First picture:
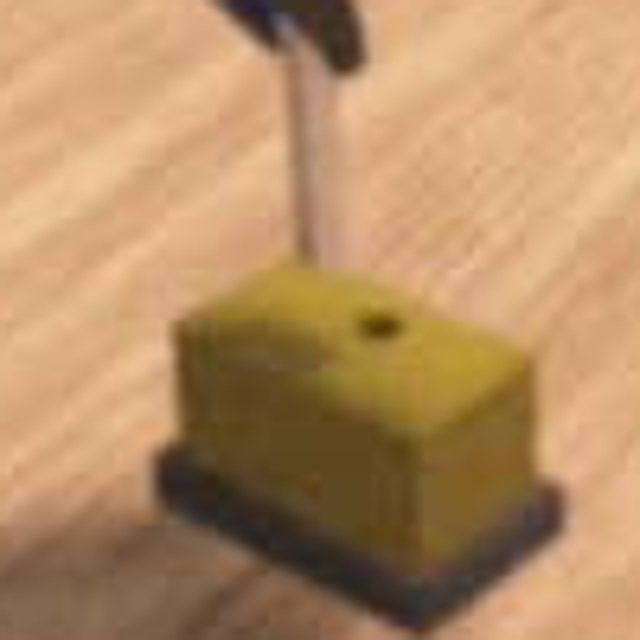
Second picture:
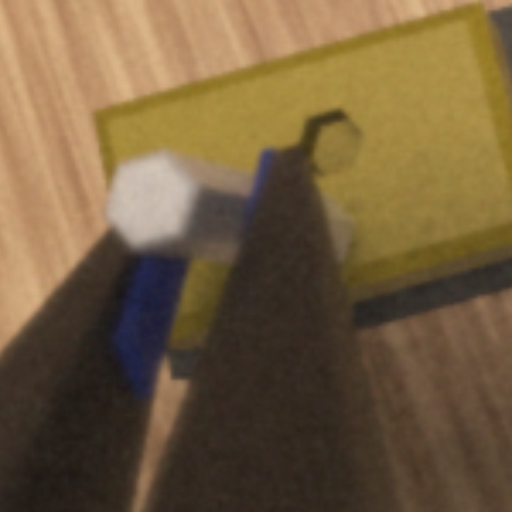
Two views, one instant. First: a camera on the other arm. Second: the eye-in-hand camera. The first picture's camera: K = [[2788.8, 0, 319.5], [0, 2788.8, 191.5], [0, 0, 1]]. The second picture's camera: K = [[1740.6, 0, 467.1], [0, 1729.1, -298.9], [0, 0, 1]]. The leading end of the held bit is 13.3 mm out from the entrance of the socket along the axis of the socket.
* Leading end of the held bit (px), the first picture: (322, 261)

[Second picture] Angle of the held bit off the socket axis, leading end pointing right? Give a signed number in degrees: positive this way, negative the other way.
2.4
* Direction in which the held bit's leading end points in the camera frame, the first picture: [0.06, 0.88, 0.48]
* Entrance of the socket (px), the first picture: (377, 327)
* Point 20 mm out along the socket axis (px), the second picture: (284, 117)
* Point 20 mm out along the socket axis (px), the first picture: (374, 180)
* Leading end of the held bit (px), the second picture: (320, 233)
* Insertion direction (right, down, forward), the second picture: [0.11, 0.34, 0.93]
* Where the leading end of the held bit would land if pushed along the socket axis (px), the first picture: (325, 359)

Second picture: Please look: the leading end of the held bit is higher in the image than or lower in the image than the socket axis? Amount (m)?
0.009 m lower

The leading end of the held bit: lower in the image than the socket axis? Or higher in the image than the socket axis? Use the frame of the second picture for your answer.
Lower

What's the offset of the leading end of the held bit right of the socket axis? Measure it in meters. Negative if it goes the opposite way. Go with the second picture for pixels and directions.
0.002

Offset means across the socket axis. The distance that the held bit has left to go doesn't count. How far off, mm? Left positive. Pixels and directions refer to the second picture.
-2 mm
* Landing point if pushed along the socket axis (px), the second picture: (348, 241)
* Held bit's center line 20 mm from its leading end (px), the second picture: (256, 220)

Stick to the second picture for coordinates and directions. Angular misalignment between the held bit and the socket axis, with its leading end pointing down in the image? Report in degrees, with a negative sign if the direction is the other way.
-0.6

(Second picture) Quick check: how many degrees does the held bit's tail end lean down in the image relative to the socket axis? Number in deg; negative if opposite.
0.6
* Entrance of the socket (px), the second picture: (330, 142)

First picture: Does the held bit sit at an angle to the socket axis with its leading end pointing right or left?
Right

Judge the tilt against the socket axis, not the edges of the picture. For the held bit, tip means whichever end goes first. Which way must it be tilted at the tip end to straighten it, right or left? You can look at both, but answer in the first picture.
left
